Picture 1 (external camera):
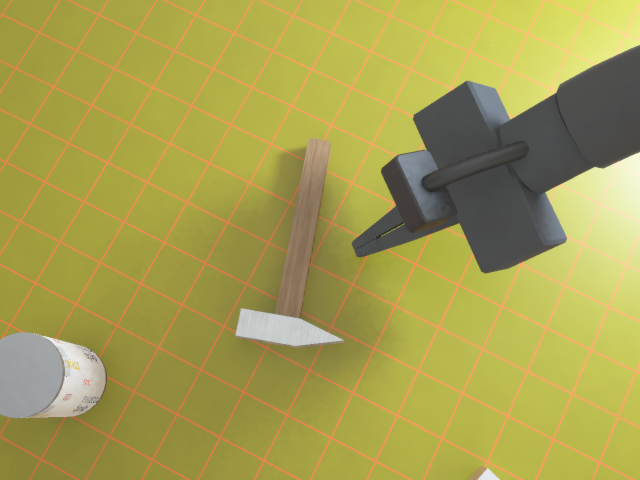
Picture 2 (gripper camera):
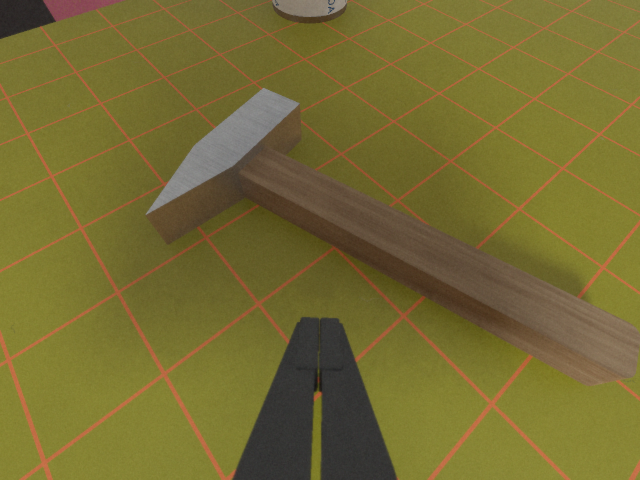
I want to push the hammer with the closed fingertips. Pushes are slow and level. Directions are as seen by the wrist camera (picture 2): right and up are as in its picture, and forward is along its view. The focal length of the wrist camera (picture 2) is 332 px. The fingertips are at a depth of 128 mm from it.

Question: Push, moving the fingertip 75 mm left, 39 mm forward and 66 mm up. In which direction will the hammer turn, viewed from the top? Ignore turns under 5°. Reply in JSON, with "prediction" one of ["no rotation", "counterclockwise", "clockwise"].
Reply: {"prediction": "clockwise"}
